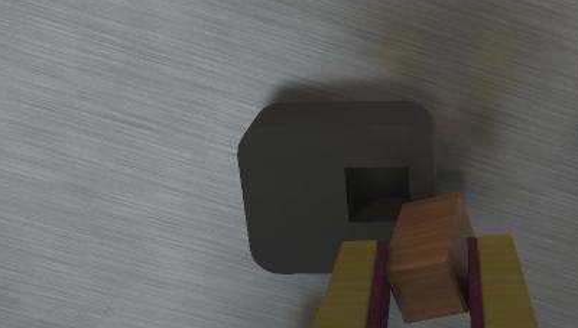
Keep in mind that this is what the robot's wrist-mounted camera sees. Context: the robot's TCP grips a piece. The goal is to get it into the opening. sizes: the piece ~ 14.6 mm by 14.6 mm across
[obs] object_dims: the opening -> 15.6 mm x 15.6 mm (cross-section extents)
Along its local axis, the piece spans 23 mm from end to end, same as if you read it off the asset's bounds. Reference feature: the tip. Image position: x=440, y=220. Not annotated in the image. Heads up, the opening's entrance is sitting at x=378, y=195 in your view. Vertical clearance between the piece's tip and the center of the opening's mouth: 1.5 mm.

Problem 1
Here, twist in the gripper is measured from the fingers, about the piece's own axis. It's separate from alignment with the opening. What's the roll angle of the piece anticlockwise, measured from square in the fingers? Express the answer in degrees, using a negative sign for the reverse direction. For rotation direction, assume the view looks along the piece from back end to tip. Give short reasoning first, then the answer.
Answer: Across its tip, its midline runs from x=415, y=226 to x=465, y=215
Square in the fingers, that would run from x=413, y=219 to x=467, y=222
So it's rolled about 16° anticlockwise
Answer: 16

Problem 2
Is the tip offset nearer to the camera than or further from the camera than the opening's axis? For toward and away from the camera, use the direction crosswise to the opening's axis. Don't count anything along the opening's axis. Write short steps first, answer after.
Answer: Tip at x=440, y=220, opening at x=378, y=195
Gap along the axis ≈ 1.5 mm
Pushed straight in, it lands at x=440, y=217
Its miss has a component of 14.7 px further from the camera
Scale that way ≈ 3.46 px/mm
Offset = 14.7 / 3.46 = 4.2 mm
Answer: Further

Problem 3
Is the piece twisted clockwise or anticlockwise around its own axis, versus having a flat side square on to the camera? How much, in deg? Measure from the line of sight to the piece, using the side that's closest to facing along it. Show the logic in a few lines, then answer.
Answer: Across its tip, its midline runs from x=415, y=226 to x=465, y=215
Square to the camera, that would run from x=414, y=215 to x=466, y=226
So it's rolled about 28° anticlockwise
Answer: 28° anticlockwise

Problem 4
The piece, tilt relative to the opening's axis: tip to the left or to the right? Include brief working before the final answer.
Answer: Tip at x=440, y=220
20 mm back along its center line: x=427, y=280
If it were straight, that would be at x=436, y=281
The difference has a component of 8.9 px to the left
At about 4.62 px/mm, that's 8.9 / 4.62 = 1.9 mm
Its back end leans asin(1.9 / 20) = 5° that way, so its tip points to the right
Answer: Right

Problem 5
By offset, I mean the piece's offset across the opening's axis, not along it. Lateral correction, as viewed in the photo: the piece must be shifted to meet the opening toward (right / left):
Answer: Left

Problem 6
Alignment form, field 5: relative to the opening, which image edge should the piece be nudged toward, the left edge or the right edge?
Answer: Left edge

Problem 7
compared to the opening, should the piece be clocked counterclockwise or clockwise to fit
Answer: clockwise

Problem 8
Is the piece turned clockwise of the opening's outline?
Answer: No.
